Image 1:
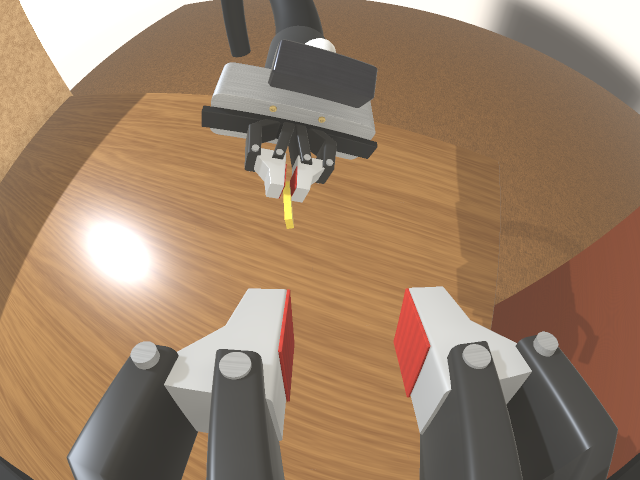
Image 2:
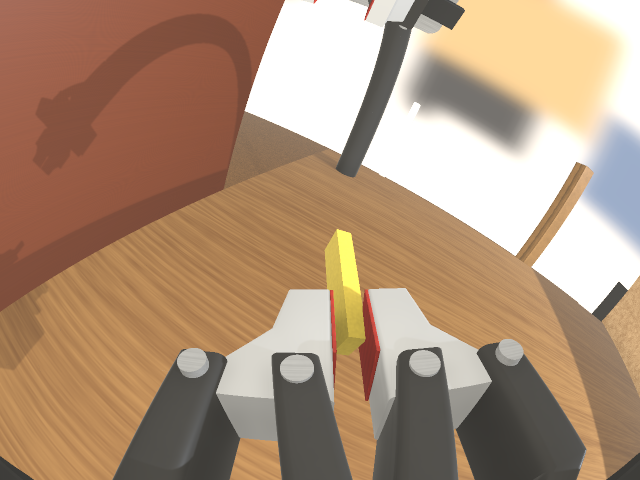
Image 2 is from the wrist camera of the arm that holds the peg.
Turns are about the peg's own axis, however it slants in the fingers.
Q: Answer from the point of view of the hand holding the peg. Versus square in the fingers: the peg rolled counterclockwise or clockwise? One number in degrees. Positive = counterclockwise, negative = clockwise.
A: -22

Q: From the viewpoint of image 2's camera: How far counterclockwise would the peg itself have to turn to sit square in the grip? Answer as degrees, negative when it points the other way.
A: 22

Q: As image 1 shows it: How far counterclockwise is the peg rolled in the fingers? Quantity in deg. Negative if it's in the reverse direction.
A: 22

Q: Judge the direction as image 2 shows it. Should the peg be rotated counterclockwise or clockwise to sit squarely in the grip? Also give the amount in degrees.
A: counterclockwise, 22°
